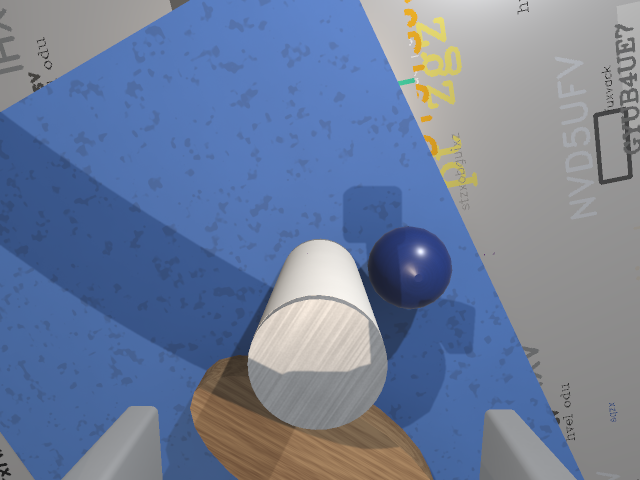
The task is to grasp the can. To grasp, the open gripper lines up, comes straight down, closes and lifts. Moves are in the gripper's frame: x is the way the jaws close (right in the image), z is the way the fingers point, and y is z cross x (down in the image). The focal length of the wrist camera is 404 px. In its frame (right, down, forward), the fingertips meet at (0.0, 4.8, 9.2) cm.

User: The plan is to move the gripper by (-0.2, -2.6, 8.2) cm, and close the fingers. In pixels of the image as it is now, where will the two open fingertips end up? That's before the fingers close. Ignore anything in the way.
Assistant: (228, 261) and (404, 262)

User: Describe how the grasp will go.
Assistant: A finger catches its edge, and pushes it aside.
